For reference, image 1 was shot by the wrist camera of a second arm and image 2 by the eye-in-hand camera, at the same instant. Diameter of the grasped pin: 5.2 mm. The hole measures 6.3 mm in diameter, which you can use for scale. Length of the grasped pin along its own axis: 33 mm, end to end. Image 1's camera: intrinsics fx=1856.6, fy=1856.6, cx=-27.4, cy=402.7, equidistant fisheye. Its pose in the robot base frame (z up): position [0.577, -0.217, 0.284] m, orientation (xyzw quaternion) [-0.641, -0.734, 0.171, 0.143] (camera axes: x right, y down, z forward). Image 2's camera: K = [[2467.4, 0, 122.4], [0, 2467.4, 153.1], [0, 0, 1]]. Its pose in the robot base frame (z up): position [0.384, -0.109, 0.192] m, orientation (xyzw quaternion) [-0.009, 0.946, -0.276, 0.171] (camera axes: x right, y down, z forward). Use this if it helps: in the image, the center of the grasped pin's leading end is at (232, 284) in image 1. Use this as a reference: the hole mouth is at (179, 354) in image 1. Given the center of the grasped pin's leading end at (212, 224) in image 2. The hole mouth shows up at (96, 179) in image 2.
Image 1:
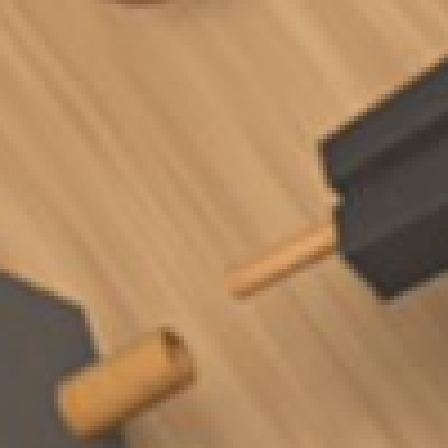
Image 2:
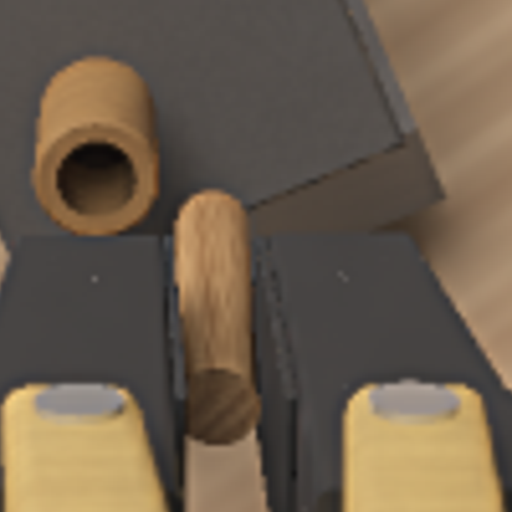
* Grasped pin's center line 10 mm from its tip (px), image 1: (289, 255)
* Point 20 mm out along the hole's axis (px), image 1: (291, 291)
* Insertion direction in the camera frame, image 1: [-0.76, 0.44, 0.47]
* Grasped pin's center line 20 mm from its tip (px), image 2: (215, 328)
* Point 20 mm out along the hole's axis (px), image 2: (94, 263)
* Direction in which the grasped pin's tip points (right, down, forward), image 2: [0.02, -0.32, 0.95]
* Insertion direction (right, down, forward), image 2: [0.00, -0.28, 0.96]
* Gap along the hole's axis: 10.3 mm
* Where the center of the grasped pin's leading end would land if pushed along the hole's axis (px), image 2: (207, 184)
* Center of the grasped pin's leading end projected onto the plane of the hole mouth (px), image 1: (177, 316)

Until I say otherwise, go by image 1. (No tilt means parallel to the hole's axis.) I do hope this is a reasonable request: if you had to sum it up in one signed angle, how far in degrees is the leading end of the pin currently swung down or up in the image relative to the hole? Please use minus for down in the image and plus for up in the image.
+3°

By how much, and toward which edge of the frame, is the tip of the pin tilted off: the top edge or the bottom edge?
3° toward the top edge

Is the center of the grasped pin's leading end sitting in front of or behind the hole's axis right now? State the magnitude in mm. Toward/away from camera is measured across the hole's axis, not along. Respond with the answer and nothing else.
6.9 mm behind

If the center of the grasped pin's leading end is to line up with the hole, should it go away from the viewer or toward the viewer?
Toward
